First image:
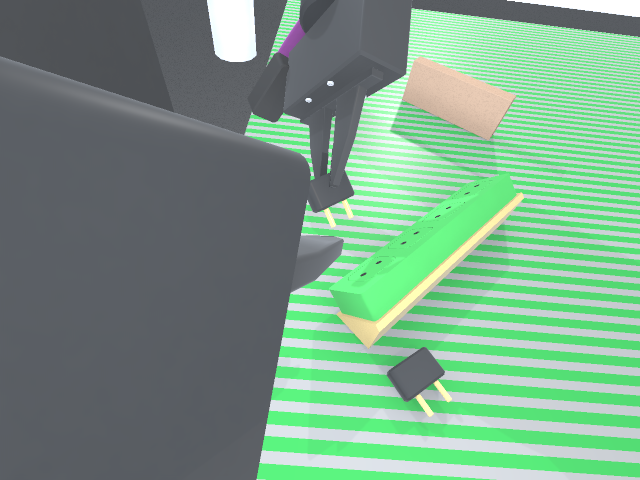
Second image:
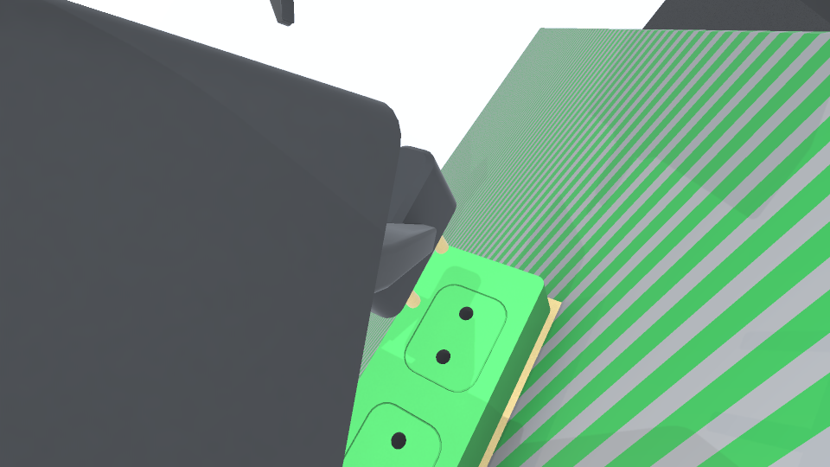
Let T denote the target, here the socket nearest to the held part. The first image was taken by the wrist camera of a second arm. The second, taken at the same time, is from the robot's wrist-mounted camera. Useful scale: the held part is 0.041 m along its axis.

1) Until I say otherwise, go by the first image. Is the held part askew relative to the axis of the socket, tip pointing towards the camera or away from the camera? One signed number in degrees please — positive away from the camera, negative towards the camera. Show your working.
If it were straight, the held part would be seen about 80° from end-on
It's seen about 85° from end-on
Its rear end leans 85 - 80 = 5° away from the camera, so its tip points towards the camera
So: -5

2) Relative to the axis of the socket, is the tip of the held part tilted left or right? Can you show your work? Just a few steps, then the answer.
Tip at [342, 222]
30 mm back along its center line: [327, 188]
If it were straight, that would be at [326, 189]
The difference has a component of 1.9 px right
At about 1.25 px/mm, that's 1.9 / 1.25 = 1.5 mm
Its rear end leans asin(1.5 / 30) = 3° that way, so its tip points left
So: Left

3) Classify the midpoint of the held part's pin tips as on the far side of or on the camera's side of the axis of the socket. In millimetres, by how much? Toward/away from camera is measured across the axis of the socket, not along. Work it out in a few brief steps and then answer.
The first image: tip at [342, 222], socket at [371, 268]
The second image: tip at [428, 274], socket at [454, 334]
Let g be the gap along the axis, d the offset away from the first image's camera, and s the offset to the right in the first image
s ≈ -3.8 mm
In the first image it looks 43.5 mm out along the axis: 0.94 g + 0.34 d = 43.5
In the second image it looks 19.3 mm out along the axis: 0.44 g - 0.9 d + 0.05 s = 19.3
Solving: g = 46.0 mm, d = 0.8 mm
So: Far side, 0.8 mm

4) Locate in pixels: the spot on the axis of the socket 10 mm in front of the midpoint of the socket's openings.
[366, 258]

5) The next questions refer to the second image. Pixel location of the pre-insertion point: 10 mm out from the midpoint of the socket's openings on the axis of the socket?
[447, 324]

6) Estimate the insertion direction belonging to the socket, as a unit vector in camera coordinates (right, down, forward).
[0.32, 0.53, 0.78]

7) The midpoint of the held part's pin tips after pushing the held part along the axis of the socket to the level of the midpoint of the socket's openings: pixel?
[464, 330]

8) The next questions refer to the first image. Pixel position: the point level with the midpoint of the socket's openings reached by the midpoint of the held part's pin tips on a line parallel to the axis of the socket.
[366, 270]
